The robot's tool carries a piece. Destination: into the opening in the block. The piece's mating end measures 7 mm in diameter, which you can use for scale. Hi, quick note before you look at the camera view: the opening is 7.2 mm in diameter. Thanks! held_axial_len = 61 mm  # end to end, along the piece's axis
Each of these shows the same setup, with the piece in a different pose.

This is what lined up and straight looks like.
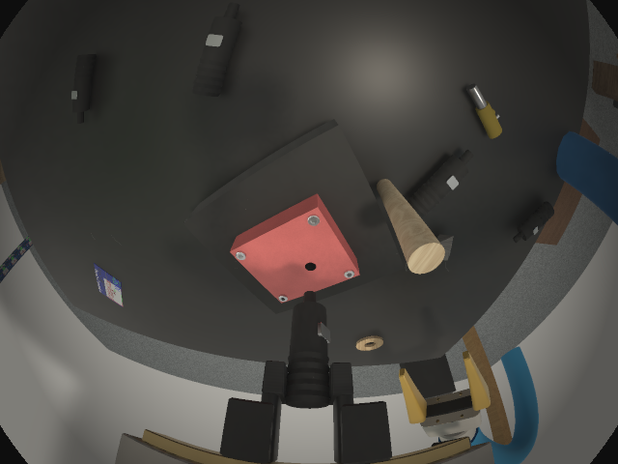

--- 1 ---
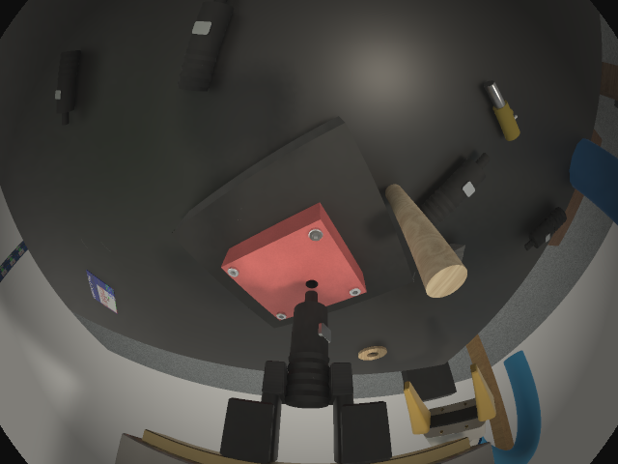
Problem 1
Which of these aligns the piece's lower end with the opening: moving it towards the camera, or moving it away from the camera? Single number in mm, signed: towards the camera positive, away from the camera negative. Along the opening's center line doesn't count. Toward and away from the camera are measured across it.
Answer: 3.3

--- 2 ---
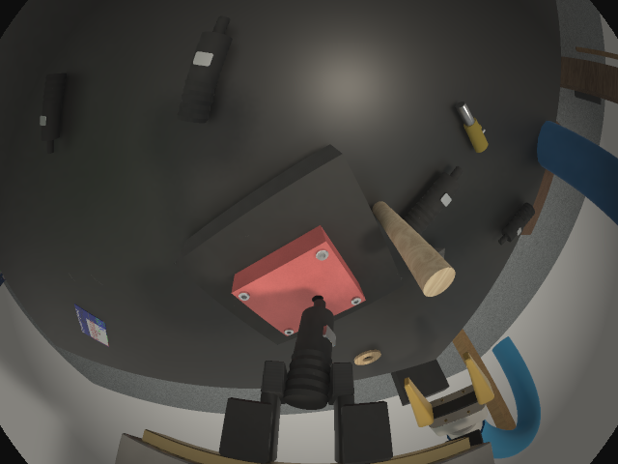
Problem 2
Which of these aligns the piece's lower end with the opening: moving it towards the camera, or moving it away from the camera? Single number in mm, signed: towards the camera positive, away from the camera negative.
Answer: -4.4

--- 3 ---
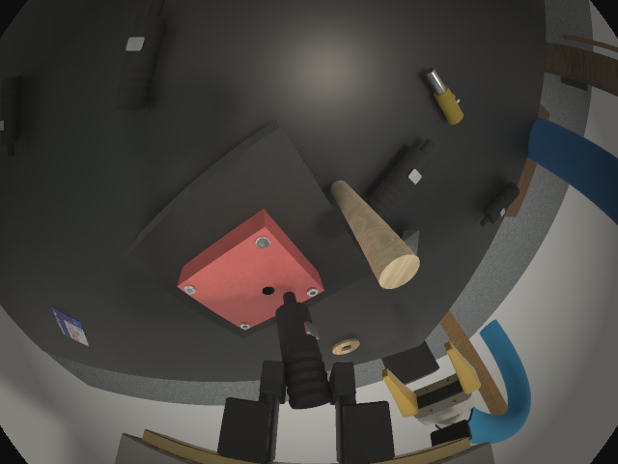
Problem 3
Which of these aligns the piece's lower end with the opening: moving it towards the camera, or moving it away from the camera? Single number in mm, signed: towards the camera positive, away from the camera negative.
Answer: 1.8

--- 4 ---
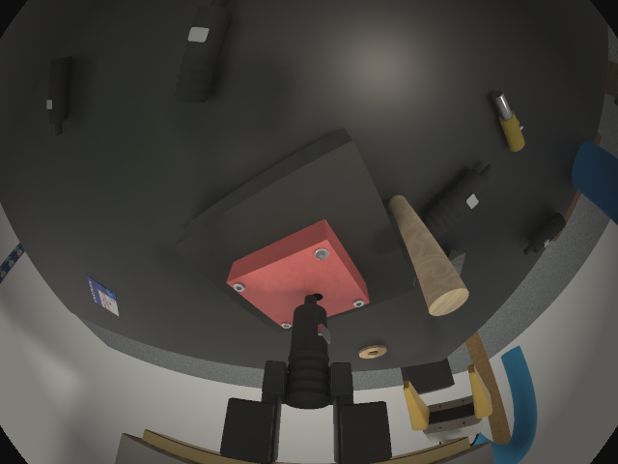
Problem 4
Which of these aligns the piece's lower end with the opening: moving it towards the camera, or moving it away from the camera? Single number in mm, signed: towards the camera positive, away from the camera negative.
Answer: 0.1

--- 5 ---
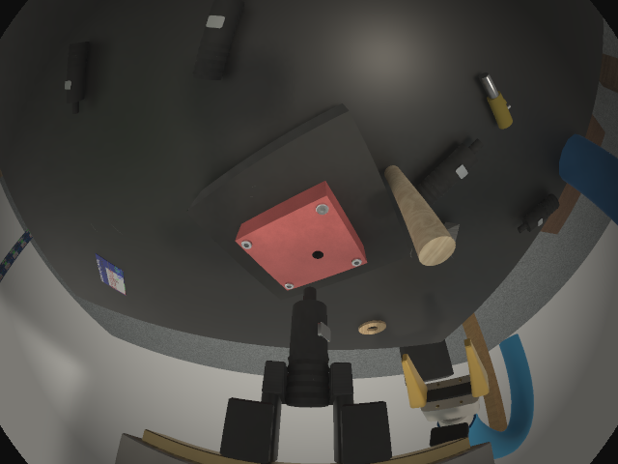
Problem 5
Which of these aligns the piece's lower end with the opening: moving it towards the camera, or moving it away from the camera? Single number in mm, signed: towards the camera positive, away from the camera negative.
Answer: 0.8

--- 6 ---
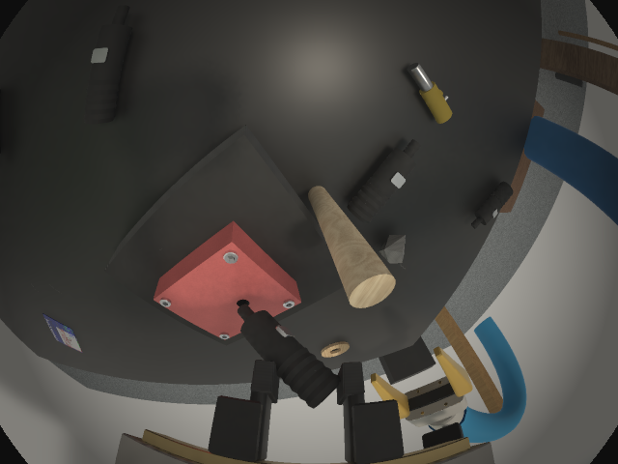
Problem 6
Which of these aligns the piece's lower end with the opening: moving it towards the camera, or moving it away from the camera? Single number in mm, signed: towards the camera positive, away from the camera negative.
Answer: -1.6

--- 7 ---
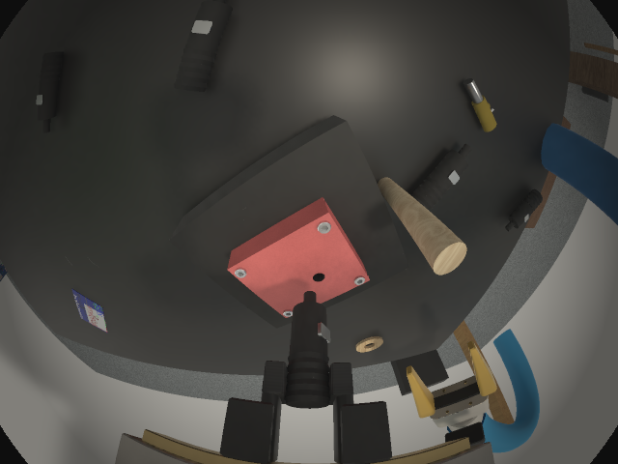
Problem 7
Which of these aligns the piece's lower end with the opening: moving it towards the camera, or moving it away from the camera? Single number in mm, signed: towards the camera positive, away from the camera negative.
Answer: 3.1
